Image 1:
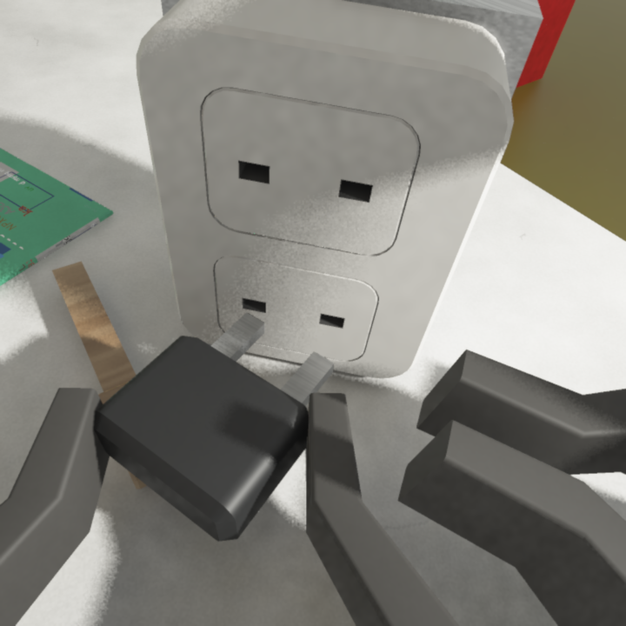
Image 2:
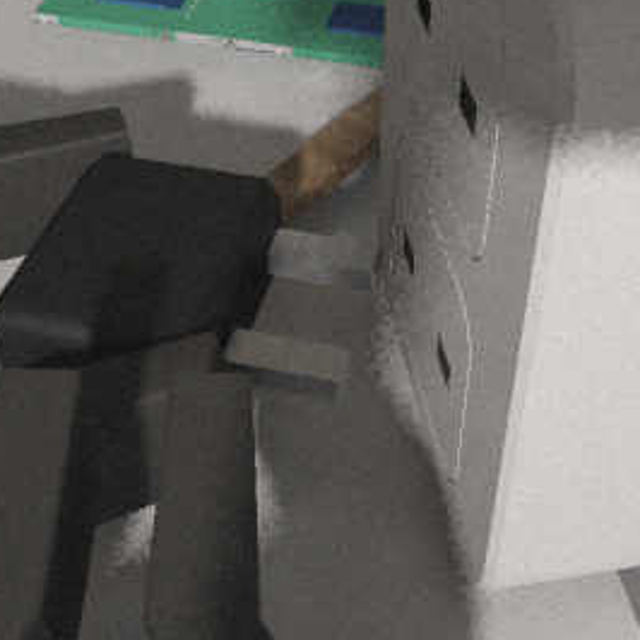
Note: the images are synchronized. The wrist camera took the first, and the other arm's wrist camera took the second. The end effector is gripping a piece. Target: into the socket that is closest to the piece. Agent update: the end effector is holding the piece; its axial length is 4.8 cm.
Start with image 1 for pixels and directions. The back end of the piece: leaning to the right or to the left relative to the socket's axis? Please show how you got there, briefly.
Tip at (289, 340)
30 mm back along its center line: (213, 422)
If it were straight, that would be at (261, 442)
The difference has a component of 52.2 px to the left
At about 4.38 px/mm, that's 52.2 / 4.38 = 11.9 mm
Its back end leans asin(11.9 / 30) = 23° that way, so its tip points to the right
=> left
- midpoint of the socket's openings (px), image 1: (292, 313)
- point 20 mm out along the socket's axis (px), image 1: (276, 371)
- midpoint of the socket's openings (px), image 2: (425, 304)
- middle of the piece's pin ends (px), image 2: (363, 319)
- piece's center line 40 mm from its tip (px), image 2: (100, 272)
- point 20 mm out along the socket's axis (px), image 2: (288, 321)
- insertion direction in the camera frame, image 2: [0.98, -0.11, 0.16]
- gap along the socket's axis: 9.4 mm
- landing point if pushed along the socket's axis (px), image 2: (426, 311)
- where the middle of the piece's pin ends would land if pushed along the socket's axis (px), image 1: (296, 314)
